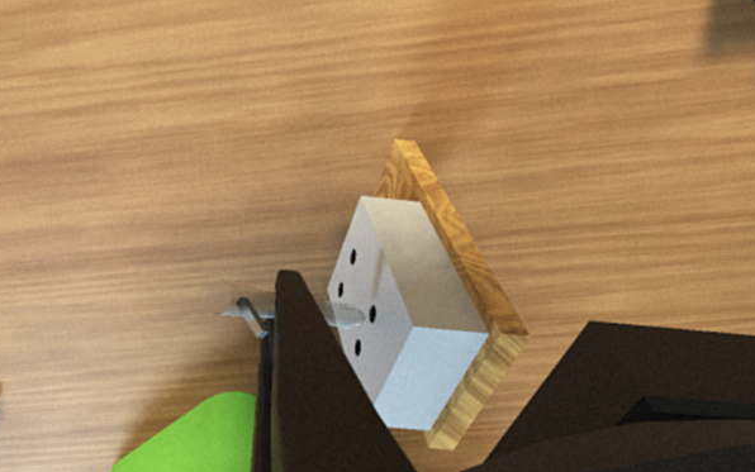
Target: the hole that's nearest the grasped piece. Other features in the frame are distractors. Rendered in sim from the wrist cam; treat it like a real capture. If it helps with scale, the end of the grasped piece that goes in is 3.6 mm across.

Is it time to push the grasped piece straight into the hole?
Not yet. Swing the grasped piece's tail end 2° down in the image and 34° away from the camera, pivoting on its tip. Move the grasped piece 1.2 mm up in the image and 2.5 mm toward the camera. Then slide it straight in.

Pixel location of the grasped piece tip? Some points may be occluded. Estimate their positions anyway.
(361, 318)

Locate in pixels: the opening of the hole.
(372, 314)

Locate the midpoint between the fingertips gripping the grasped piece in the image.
(279, 298)

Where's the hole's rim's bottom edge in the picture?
(371, 322)

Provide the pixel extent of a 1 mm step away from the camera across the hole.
1.6

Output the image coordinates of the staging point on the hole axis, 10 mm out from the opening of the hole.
(331, 310)

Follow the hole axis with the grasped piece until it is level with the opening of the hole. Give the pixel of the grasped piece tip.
(368, 318)

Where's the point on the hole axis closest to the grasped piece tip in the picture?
(365, 313)
